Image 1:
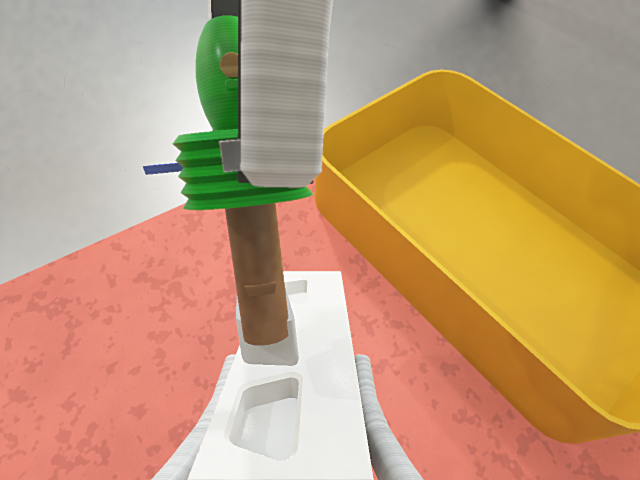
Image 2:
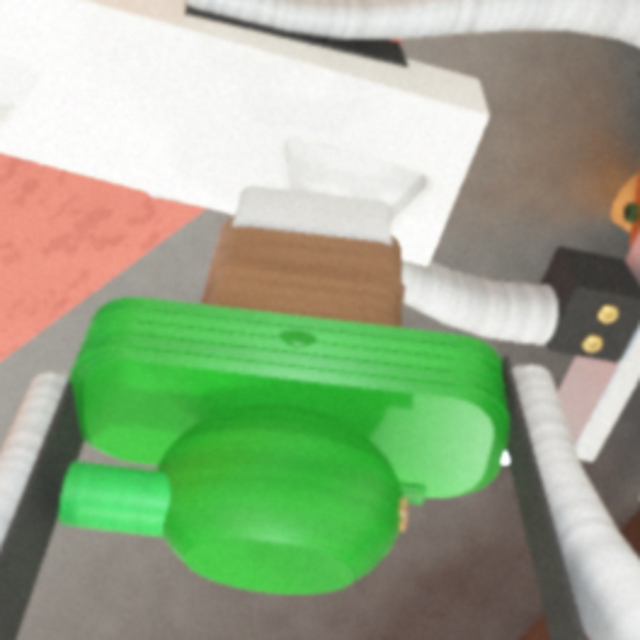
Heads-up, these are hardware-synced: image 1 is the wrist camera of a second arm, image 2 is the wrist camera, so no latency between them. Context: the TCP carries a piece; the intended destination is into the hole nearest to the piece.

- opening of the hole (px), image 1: (266, 409)
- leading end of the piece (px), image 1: (267, 341)
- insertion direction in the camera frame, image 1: [0.00, 0.97, 0.25]
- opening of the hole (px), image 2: (349, 189)
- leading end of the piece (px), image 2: (314, 219)
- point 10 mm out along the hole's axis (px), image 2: (349, 219)
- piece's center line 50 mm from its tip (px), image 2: (281, 469)
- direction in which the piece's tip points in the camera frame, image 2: [0.06, -0.49, 0.87]
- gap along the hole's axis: 1.3 cm
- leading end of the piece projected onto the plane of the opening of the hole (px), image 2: (317, 180)
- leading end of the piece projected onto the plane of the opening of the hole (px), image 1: (269, 392)
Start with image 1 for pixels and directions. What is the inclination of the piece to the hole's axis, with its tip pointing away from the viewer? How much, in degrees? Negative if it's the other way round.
-1
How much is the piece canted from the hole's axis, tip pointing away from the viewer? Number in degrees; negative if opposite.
-1
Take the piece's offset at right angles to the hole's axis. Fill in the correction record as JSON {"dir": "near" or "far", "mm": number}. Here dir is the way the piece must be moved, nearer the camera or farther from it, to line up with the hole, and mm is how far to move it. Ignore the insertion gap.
{"dir": "near", "mm": 6}
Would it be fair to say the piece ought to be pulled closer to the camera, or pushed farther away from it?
pulled
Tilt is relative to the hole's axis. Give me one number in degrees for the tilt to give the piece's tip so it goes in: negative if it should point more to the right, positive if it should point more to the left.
+5°
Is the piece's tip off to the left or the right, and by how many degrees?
The right, 5°
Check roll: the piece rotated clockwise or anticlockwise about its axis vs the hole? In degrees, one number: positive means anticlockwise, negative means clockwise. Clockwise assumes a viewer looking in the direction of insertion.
11
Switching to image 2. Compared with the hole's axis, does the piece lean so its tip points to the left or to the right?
right
